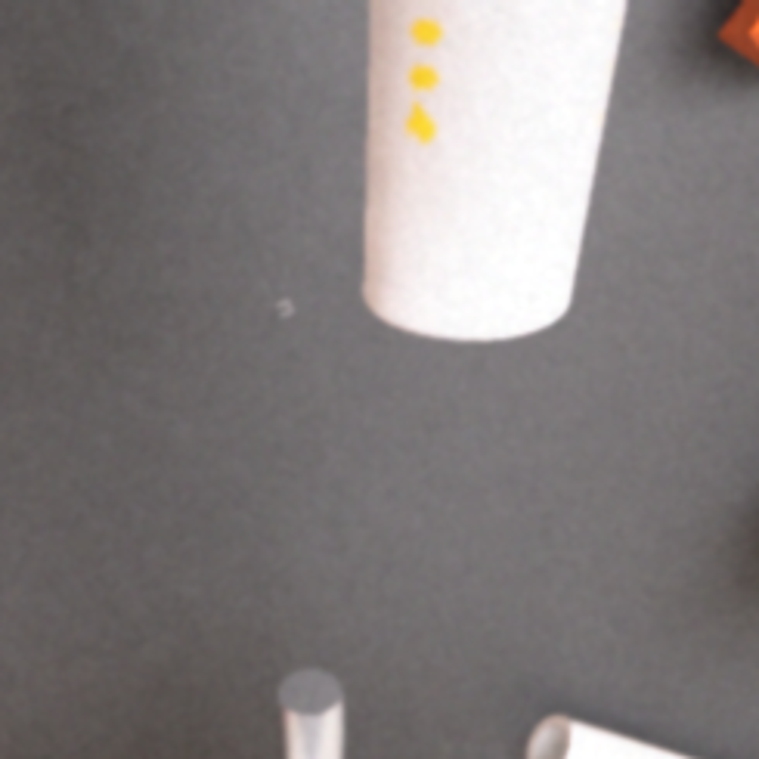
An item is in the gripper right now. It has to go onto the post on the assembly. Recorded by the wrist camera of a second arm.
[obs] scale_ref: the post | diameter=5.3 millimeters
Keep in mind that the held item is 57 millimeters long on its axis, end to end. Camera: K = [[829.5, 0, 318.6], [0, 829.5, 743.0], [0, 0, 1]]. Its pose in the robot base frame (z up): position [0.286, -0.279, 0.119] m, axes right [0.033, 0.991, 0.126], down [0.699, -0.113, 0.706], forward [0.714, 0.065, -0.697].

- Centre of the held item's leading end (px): (464, 300)
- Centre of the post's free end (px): (310, 692)
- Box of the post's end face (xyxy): [278, 669, 341, 716]
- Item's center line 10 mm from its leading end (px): (487, 79)
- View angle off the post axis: 43°
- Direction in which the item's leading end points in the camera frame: [0.02, 0.67, 0.74]
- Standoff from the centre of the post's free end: 30.5 mm
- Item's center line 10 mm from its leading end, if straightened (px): (488, 81)
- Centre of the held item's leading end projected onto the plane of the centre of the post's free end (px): (423, 671)
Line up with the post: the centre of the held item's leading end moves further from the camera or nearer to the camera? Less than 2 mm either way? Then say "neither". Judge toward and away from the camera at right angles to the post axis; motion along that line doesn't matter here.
Nearer
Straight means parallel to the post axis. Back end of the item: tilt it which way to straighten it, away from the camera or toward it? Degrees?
Toward the camera, 3°
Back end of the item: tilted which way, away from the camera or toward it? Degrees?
Away from the camera, 3°
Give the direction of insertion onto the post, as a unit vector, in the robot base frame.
[1.00, 0.00, -0.09]
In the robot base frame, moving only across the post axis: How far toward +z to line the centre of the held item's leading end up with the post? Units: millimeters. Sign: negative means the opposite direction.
0.9
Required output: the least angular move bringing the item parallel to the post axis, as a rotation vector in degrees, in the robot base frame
[0, 3, 1]
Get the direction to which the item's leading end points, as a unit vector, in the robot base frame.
[1.00, -0.01, -0.04]
